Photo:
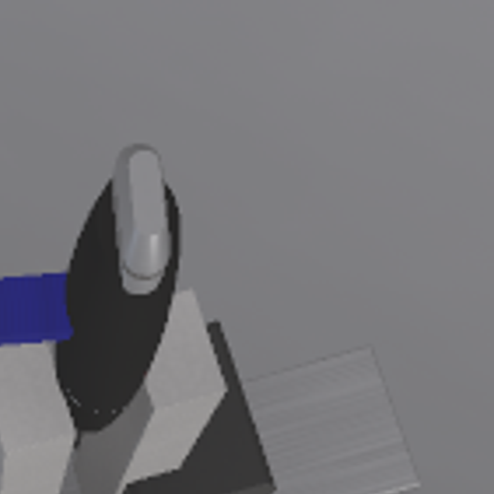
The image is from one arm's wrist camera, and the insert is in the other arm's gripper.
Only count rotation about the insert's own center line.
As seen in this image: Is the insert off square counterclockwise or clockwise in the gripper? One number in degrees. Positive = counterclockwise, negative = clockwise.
-12
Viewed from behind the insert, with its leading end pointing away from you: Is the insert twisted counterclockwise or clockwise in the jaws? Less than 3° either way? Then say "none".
Counterclockwise
